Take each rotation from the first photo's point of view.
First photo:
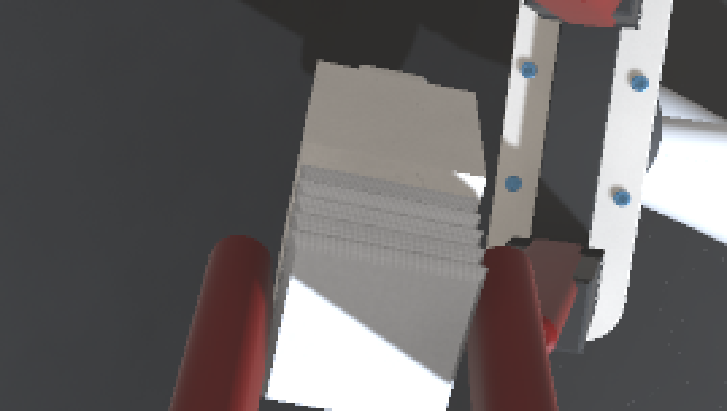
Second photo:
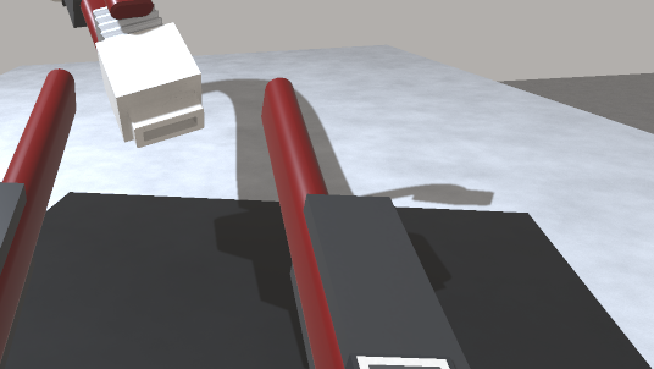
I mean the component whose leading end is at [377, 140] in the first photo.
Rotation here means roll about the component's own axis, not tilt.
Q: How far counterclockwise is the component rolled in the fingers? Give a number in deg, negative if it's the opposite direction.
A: -10
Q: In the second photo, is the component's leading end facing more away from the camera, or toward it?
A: Toward
